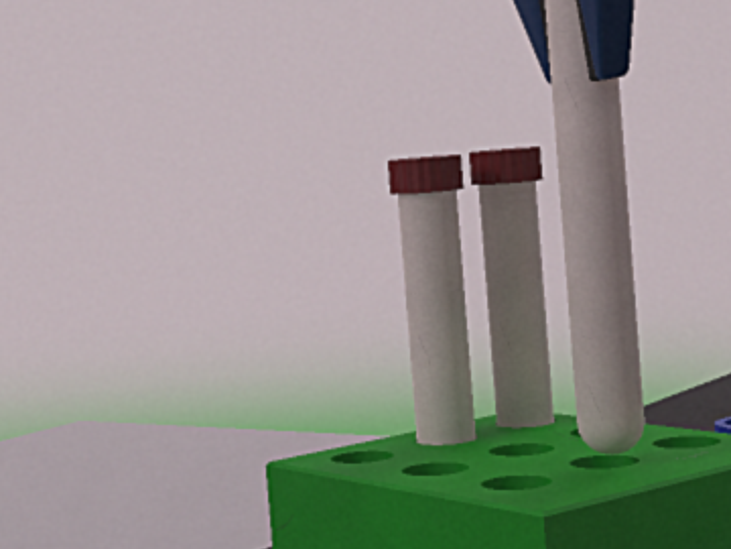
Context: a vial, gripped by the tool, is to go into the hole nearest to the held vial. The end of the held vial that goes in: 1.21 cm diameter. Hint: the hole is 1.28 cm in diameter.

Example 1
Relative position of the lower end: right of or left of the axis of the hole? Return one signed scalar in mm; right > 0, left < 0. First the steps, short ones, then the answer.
Lower end at (613, 453), hole at (604, 461)
Gap along the axis ≈ 2.2 mm
Pushed straight in, it lands at (613, 465)
Its miss has a component of 9.3 px right
Scale that way ≈ 5.55 px/mm
Offset = 9.3 / 5.55 = 1.7 mm
=> 1.7
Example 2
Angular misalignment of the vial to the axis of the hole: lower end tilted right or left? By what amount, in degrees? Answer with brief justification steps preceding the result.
Lower end at (613, 453)
50 mm back along its center line: (592, 181)
If it were straight, that would be at (592, 181)
The difference has a component of 0.0 px left
At about 5.62 px/mm, that's 0.0 / 5.62 = 0.0 mm
Its back end leans asin(0.0 / 50) = 0° that way
=> 0 degrees
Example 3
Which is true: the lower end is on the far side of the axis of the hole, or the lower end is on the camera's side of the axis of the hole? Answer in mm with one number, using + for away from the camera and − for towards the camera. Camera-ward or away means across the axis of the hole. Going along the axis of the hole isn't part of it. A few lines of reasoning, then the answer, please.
Lower end at (613, 453), hole at (604, 461)
Gap along the axis ≈ 2.2 mm
Pushed straight in, it lands at (613, 465)
Its miss has a component of 4.4 px towards the camera
Scale that way ≈ 1.06 px/mm
Offset = 4.4 / 1.06 = 4.2 mm
=> -4.2
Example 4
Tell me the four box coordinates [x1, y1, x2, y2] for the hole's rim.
[569, 455, 639, 468]
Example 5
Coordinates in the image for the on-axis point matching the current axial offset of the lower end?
(603, 449)
